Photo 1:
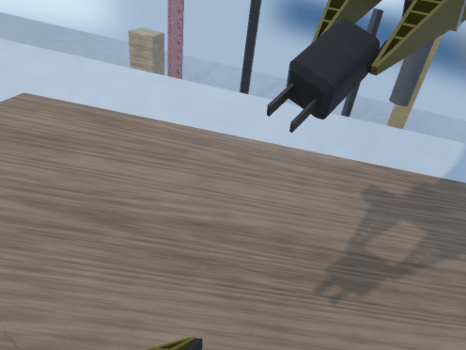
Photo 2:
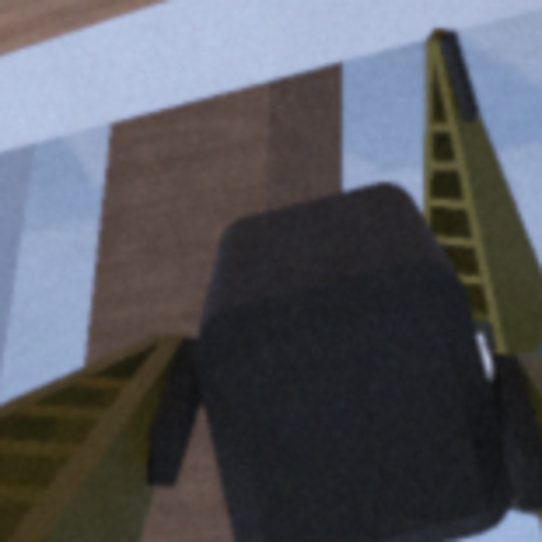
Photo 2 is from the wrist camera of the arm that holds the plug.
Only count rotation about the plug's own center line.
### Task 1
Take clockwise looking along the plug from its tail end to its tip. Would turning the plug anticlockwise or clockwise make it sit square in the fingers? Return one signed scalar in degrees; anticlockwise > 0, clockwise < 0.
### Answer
-16
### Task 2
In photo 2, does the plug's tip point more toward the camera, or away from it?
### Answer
Away
